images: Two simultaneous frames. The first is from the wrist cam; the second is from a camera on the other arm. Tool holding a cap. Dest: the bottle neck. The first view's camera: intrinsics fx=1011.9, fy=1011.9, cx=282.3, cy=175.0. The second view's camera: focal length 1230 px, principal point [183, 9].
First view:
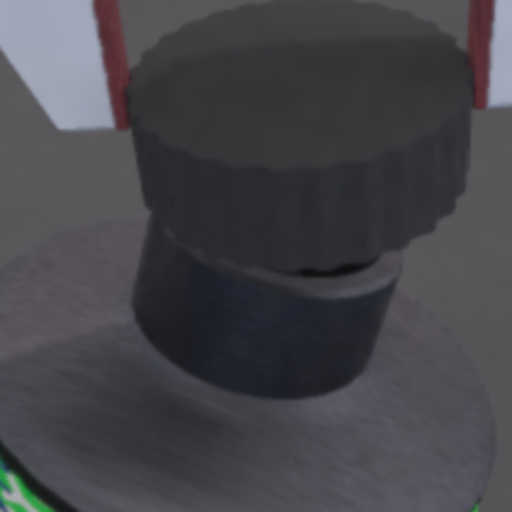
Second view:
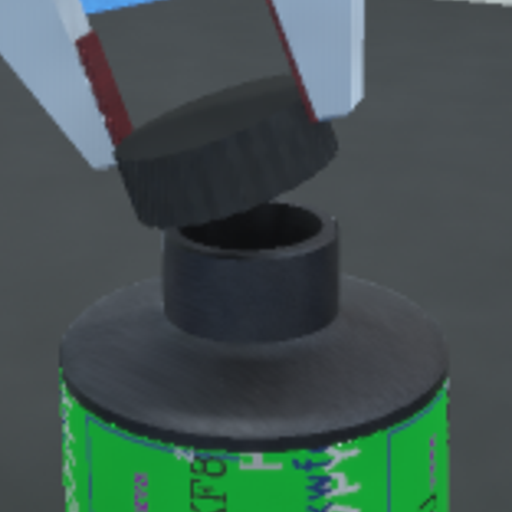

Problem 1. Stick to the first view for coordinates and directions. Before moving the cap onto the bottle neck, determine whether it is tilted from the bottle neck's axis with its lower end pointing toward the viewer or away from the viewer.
away
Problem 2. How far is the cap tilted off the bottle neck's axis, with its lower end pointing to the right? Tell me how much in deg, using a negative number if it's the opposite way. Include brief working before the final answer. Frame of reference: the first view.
Lower end at [303, 166]
10 mm back along its center line: [299, 102]
If it were straight, that would be at [322, 99]
The difference has a component of 21.2 px to the left
At about 7.72 px/mm, that's 21.2 / 7.72 = 2.7 mm
Its rear end leans asin(2.7 / 10) = 16° that way, so its lower end points to the right
Final answer: 16
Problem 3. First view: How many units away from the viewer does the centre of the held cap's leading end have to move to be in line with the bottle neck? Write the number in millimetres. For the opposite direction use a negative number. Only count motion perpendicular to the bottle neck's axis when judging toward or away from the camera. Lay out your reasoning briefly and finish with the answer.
The first view: lower end at [303, 166], bottle neck at [282, 216]
The second view: lower end at [237, 180], bottle neck at [249, 224]
Let g be the gap along the axis, d the offset away from the first view's camera, and s the offset to the right in the first view
s ≈ 0.9 mm
In the first view it looks 7.3 mm out along the axis: 0.88 g + 0.48 d = 7.3
In the second view it looks -2.3 mm across the axis (right is positive): 0.57 d + 0.82 s = -2.3
Solving: g = 11.2 mm, d = -5.3 mm
Final answer: 5.3
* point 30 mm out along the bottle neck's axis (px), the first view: [337, 23]
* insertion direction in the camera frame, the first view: [-0.24, 0.86, 0.45]
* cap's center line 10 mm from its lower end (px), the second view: [220, 135]
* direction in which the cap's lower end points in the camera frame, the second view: [0.35, 0.93, 0.13]
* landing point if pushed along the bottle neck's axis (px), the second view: [238, 232]
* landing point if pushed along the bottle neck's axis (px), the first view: [283, 235]
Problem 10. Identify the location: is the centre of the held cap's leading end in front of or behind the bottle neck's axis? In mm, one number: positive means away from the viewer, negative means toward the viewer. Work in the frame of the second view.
-4.9
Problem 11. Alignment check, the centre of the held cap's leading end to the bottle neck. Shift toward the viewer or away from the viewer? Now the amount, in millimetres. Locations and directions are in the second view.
4.9 mm away
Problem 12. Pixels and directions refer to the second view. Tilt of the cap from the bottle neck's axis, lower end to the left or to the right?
right
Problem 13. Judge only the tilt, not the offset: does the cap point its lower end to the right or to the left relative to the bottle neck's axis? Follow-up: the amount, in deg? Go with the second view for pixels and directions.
19° right
